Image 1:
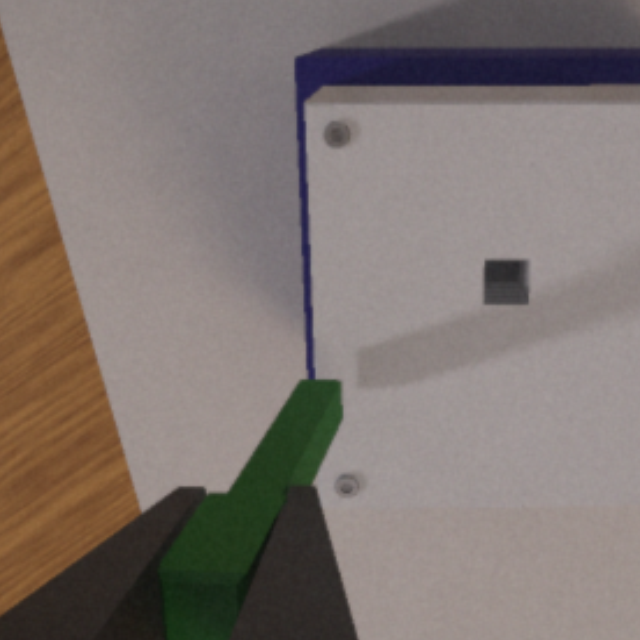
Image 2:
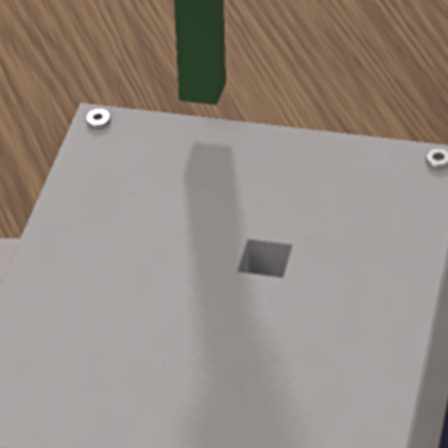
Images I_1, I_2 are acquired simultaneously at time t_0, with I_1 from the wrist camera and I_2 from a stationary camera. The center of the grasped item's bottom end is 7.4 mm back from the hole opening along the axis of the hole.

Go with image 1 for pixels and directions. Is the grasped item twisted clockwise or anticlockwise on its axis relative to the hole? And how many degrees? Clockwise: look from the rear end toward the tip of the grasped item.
0.0 deg
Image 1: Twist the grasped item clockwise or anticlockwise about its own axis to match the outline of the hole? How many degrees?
0.0 deg
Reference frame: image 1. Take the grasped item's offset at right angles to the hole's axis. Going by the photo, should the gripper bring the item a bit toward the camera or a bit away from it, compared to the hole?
A bit toward the camera, 18.3 mm.
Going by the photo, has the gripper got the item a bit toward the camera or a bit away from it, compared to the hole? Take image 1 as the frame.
A bit away from the camera, 18.3 mm.
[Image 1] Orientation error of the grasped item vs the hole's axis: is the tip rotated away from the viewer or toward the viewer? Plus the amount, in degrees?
away, 0.4 deg
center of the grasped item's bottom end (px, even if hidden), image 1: (322, 398)
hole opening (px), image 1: (506, 282)
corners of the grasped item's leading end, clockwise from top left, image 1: (303, 380), (339, 381), (340, 416), (305, 414)
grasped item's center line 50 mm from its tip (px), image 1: (251, 525)
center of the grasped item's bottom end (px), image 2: (202, 93)
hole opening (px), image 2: (265, 258)
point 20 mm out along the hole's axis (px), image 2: (260, 177)
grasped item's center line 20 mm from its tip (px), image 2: (199, 5)
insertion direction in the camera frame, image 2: [0.07, 0.76, 0.65]
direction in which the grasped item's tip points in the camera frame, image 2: [0.04, 0.83, 0.56]
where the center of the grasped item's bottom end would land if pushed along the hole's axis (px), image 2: (205, 122)
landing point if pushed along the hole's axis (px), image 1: (325, 384)
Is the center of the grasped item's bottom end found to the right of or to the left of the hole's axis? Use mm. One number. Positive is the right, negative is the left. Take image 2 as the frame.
-9.3
